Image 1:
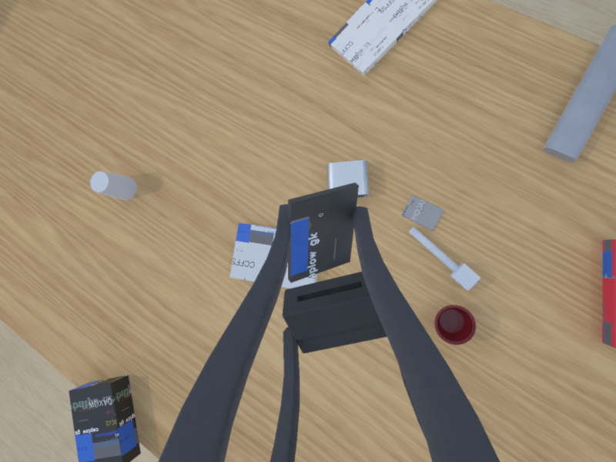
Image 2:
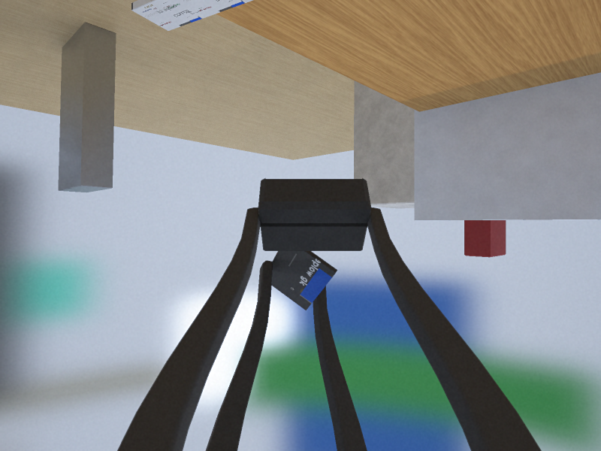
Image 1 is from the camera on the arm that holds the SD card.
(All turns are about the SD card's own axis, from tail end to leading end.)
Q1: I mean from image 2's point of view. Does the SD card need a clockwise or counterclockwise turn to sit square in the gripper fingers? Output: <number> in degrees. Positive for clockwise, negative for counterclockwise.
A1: -30

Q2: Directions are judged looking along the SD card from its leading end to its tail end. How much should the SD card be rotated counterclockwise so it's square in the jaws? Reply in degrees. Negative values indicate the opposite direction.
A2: 30

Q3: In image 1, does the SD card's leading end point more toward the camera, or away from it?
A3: away

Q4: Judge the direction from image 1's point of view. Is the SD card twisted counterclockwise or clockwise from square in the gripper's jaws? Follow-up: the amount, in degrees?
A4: counterclockwise, 30 degrees

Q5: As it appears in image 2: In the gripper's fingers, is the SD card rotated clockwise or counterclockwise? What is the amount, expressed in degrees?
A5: clockwise, 30 degrees
